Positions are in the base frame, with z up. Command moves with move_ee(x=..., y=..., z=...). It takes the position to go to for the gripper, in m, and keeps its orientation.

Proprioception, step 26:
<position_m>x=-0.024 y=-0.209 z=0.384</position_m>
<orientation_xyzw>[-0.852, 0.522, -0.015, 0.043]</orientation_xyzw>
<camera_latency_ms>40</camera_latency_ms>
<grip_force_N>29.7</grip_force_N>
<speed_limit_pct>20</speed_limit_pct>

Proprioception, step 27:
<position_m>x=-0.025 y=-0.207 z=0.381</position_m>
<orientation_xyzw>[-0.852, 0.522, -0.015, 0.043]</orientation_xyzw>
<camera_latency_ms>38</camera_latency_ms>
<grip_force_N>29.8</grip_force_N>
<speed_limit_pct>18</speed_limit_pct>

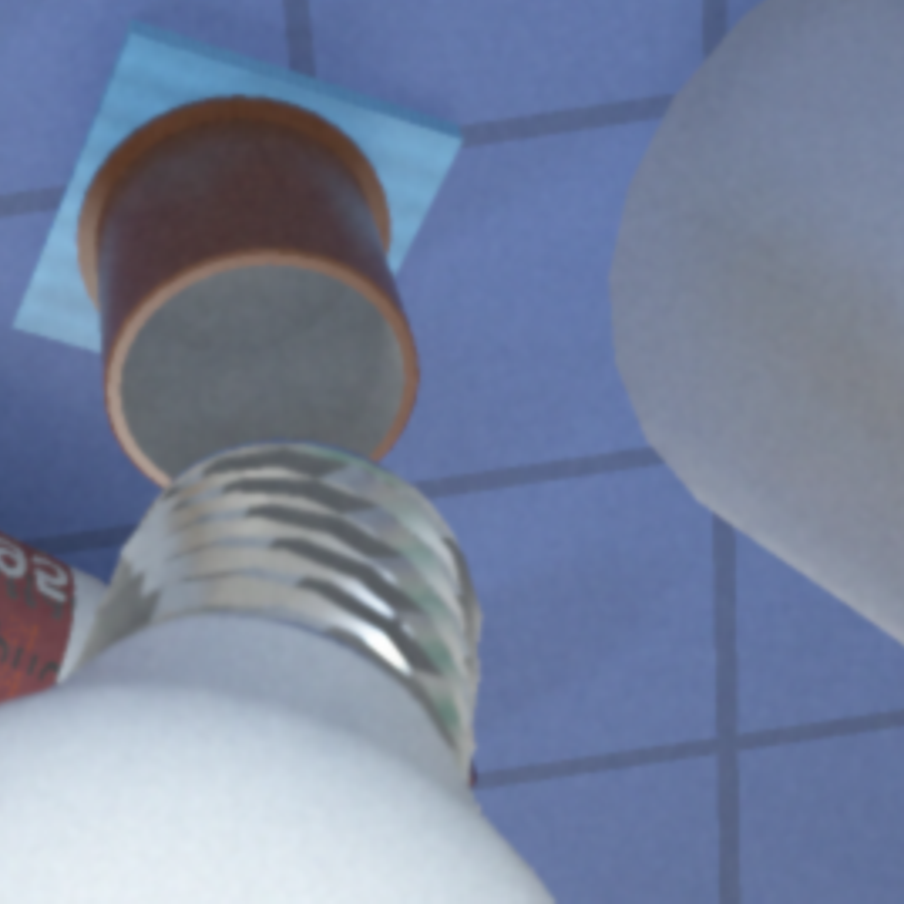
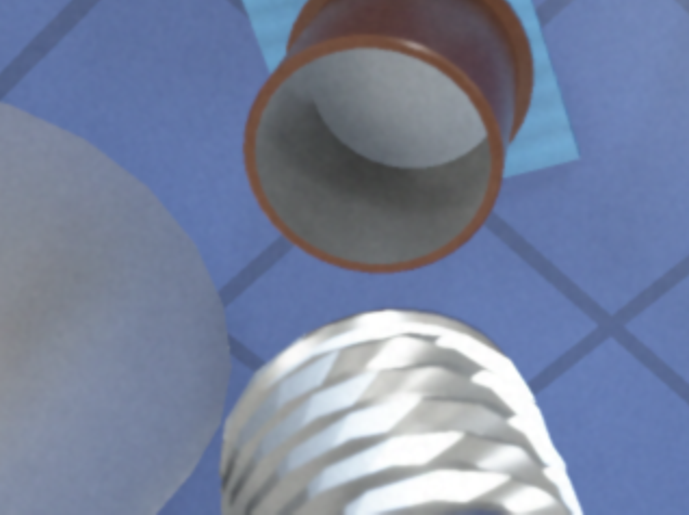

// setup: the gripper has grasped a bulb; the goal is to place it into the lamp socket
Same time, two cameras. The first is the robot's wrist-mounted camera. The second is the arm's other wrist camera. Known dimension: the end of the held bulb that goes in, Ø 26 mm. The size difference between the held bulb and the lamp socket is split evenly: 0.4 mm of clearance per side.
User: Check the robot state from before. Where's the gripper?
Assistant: x=-0.025 y=-0.207 z=0.381

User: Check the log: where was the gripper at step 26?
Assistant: x=-0.024 y=-0.209 z=0.384
